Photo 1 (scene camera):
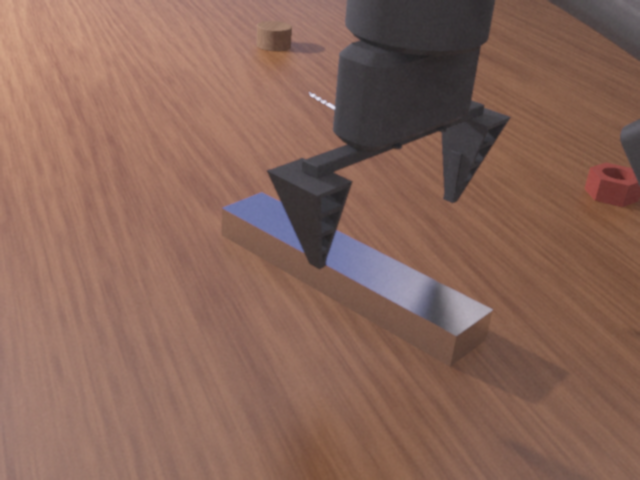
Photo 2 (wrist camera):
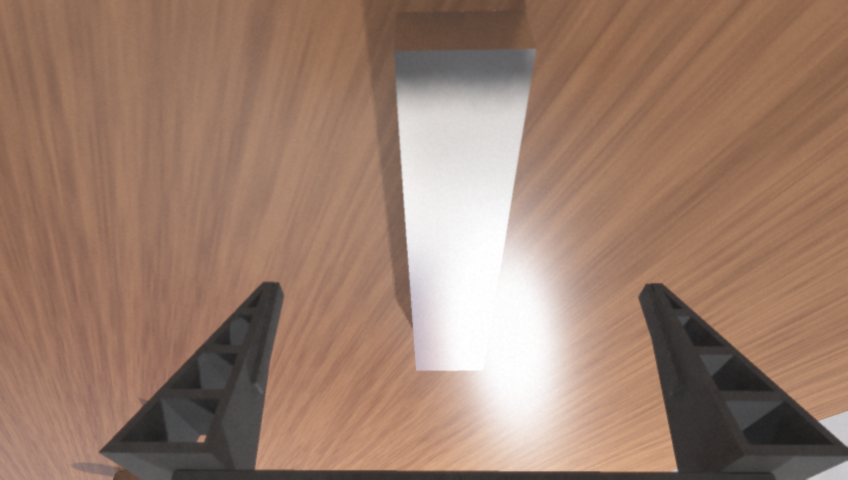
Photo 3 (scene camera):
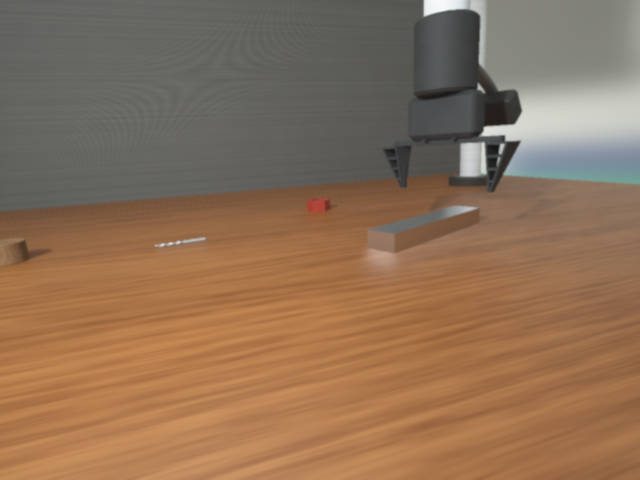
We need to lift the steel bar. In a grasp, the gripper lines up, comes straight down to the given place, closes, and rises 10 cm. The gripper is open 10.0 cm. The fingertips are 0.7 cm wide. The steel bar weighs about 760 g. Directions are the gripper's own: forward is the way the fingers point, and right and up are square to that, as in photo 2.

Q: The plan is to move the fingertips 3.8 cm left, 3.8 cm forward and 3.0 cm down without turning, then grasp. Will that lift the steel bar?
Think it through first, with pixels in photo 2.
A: Open fingertips: [217, 250] and [484, 251]
Their height above the table: 0.8 cm
Way in: a finger hits the steel bar at [491, 269].
Answer: No

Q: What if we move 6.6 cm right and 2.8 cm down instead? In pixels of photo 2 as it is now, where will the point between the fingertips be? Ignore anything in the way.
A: [661, 338]

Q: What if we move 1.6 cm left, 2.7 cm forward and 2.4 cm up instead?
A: [402, 157]
